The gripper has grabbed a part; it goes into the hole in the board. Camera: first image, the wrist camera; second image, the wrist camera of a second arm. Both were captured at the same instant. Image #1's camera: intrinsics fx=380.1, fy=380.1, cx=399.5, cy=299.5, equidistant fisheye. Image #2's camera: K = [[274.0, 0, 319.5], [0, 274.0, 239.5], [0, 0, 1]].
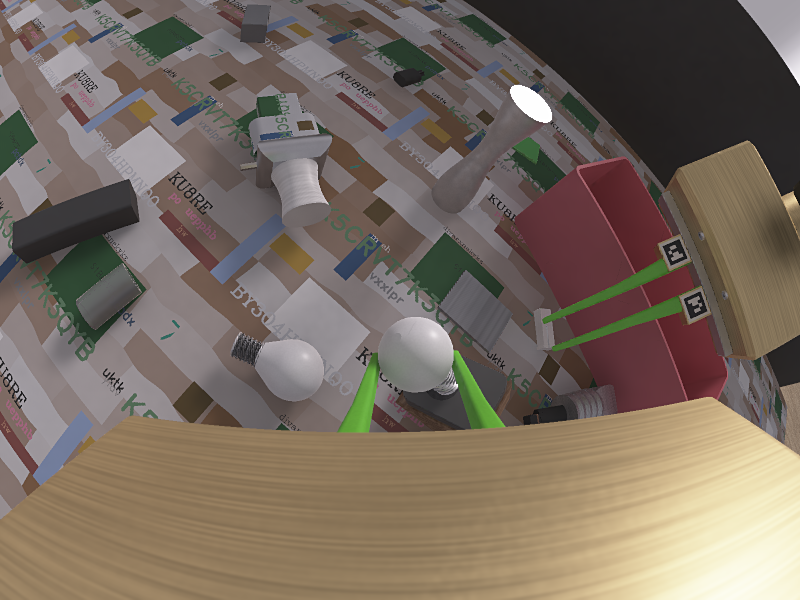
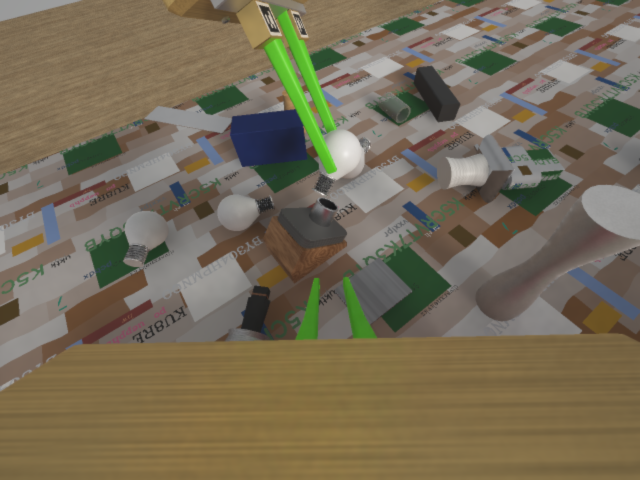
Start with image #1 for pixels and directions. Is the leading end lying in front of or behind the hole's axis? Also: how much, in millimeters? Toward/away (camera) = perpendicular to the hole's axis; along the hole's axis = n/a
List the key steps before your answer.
Image #1: leading end at [448, 382], hole at [439, 371]
Image #2: leading end at [319, 193], hole at [328, 204]
Let g be the gap along the axis, d the offset away from image #1's camera, and s the offset to the right in image #1
s ≈ 3.1 mm
In image #1 it looks -5.6 mm out along the axis: 0.48 g + 0.88 d - 0.01 s = -5.6
In image #2 it looks 3.9 mm out along the axis: 0.92 g + 0.03 d - 0.38 s = 3.9
Solving: g = 5.8 mm, d = -9.5 mm
So: 9.5 mm in front
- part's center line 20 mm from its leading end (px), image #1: [429, 365]
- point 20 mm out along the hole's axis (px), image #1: [435, 351]
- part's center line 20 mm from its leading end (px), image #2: [331, 168]
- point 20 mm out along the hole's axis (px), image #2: [340, 181]
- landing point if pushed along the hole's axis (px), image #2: [316, 199]
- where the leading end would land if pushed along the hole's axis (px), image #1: [448, 387]
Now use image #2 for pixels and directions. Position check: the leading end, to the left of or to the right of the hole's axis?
left
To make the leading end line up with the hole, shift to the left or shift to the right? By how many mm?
9.3 mm right
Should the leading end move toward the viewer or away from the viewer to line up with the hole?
away
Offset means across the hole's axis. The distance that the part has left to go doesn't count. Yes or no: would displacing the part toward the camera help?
No
